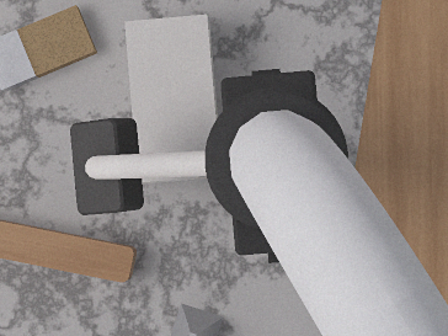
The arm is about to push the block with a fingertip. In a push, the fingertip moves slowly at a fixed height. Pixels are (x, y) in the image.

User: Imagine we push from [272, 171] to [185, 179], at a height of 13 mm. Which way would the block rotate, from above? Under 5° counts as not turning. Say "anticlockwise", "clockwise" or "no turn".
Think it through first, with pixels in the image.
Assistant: In the image, it goes mostly left.
The center of mass is at [174, 100].
The push's line passes below the center of mass.
Pushing left, below the center of mass, turns it clockwise.
Answer: clockwise
